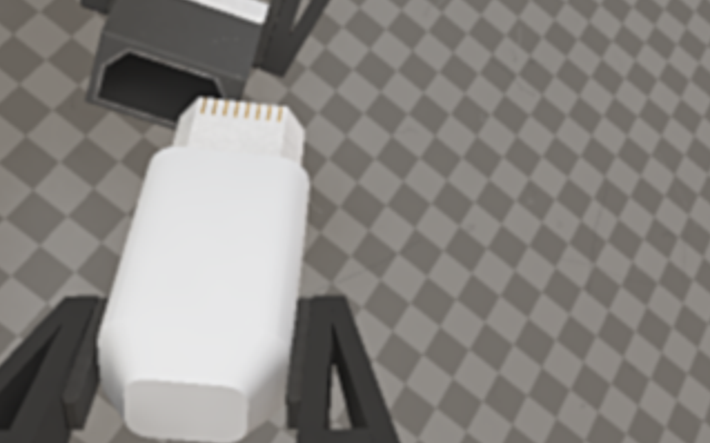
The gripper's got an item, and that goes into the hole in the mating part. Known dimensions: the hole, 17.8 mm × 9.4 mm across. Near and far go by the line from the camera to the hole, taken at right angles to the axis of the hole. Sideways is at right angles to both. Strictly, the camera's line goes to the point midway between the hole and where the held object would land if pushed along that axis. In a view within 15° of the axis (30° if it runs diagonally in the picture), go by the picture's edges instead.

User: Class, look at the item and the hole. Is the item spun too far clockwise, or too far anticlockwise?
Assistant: anticlockwise

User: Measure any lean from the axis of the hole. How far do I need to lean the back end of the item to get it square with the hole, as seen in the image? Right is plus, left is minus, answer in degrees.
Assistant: -2°

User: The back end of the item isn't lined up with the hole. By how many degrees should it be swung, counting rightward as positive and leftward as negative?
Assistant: -2°

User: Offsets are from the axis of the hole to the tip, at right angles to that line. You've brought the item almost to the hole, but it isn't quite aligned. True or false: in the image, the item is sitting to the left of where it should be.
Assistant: False

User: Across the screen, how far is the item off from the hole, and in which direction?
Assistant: 12 mm to the right

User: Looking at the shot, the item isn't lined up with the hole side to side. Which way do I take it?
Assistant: Left
